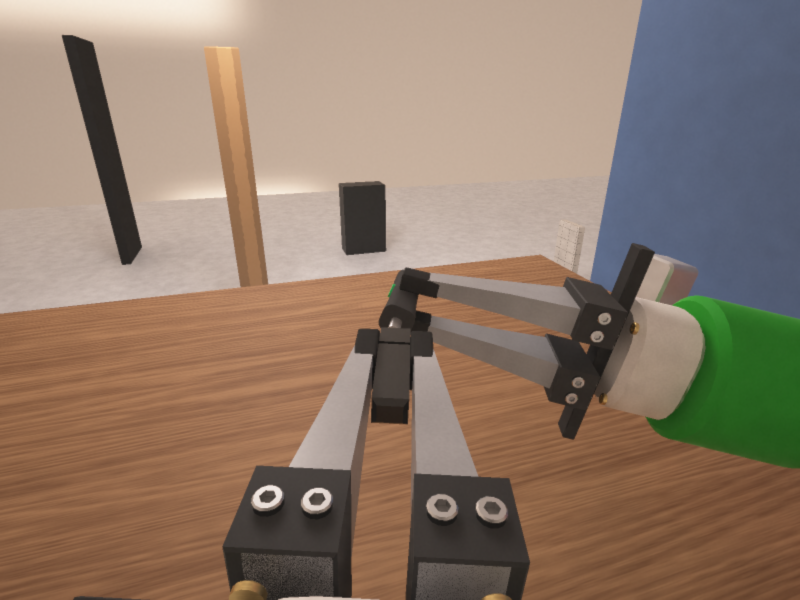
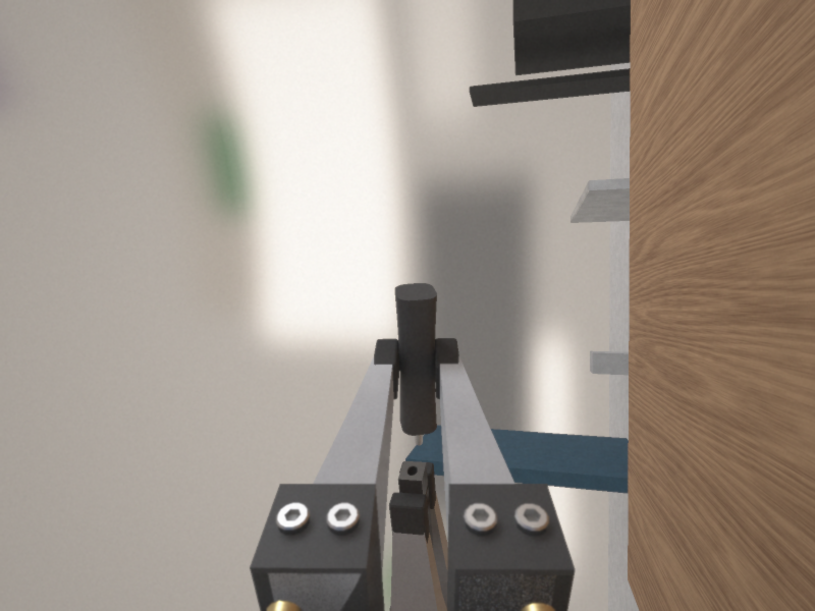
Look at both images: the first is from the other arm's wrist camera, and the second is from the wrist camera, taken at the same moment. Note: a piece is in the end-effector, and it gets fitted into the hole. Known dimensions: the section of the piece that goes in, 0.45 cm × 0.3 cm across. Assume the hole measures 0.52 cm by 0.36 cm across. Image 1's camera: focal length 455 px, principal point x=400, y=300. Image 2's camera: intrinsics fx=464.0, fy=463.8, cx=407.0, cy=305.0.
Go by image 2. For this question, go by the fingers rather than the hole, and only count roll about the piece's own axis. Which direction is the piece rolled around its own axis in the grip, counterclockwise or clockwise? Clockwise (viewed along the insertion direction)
Counterclockwise
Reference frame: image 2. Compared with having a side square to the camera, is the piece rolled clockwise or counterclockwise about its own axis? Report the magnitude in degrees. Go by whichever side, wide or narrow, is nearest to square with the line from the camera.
Unclear from this view: probably between 2 deg counterclockwise and 32 deg counterclockwise. A closer look or another angle would help.
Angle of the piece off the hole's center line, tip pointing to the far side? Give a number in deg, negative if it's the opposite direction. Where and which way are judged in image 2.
6
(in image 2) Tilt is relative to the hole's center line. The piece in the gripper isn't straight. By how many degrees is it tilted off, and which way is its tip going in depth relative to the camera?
6°, tip away from the camera
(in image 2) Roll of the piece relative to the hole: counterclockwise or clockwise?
Counterclockwise
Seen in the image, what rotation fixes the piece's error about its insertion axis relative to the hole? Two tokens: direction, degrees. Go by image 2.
clockwise 20
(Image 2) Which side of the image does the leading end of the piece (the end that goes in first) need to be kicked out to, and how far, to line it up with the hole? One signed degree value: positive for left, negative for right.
-3°
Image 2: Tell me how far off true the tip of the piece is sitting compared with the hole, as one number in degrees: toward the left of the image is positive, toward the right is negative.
3°
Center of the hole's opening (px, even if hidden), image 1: x=395, y=338
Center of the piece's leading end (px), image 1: x=393, y=329
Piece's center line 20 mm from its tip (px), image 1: x=399, y=310
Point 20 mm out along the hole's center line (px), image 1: x=397, y=313
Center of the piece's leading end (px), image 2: x=418, y=441
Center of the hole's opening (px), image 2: x=412, y=470
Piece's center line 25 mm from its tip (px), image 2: x=417, y=383
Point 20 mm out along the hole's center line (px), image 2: x=407, y=423
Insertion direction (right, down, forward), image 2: [0.08, 0.94, 0.32]
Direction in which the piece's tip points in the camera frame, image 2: [0.03, 0.91, 0.41]
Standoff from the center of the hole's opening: 12.2 mm
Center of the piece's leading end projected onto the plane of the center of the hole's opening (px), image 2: x=420, y=469
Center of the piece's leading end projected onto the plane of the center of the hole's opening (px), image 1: x=392, y=346
